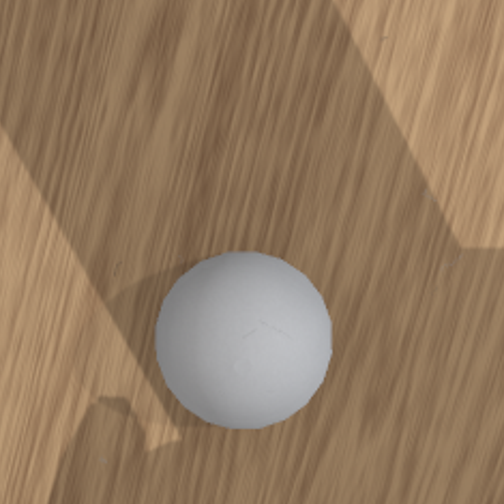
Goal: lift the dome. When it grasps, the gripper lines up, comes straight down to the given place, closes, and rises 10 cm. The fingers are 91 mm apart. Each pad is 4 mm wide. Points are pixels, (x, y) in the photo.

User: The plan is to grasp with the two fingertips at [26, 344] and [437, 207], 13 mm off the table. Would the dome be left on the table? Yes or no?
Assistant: Yes
